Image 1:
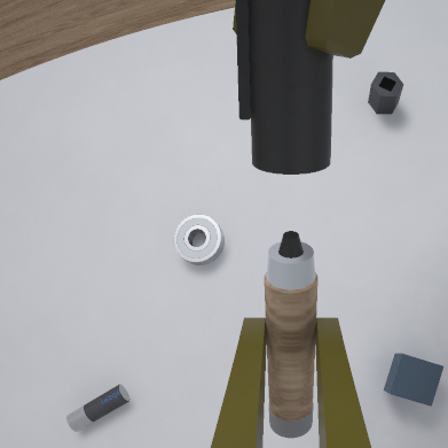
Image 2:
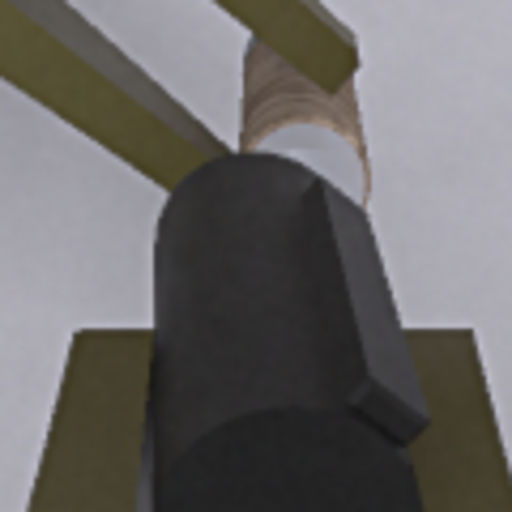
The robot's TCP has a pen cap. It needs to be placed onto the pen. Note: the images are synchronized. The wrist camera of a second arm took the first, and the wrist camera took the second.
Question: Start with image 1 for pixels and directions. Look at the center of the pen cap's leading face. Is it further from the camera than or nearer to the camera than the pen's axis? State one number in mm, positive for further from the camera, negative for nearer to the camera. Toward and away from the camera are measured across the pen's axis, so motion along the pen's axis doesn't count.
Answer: -7
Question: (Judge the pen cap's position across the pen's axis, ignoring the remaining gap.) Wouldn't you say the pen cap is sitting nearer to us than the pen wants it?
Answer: Yes
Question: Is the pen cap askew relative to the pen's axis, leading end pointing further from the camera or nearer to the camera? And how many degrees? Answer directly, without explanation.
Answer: 4 degrees nearer
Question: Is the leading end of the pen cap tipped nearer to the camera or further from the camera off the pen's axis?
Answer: Nearer
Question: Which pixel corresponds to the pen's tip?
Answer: [291, 234]
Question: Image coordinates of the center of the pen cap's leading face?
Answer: [291, 163]
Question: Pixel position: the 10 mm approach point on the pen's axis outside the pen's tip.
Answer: [291, 199]
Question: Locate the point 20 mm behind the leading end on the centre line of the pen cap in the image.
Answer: [291, 74]
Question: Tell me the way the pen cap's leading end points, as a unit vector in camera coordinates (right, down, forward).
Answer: [0.00, 0.84, 0.55]
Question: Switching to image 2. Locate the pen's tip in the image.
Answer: [306, 217]
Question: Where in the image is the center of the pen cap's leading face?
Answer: [252, 242]
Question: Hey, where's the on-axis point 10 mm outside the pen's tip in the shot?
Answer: [308, 248]
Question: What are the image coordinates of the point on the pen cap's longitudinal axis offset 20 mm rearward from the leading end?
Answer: [263, 330]
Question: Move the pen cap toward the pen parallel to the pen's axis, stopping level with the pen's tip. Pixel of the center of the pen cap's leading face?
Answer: [254, 175]
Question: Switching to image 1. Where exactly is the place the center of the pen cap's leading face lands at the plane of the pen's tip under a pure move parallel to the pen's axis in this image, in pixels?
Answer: [291, 248]
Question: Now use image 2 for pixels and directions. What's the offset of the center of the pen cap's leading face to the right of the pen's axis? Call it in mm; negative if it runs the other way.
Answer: -5
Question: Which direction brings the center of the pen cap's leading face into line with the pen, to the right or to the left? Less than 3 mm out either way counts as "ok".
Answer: Right
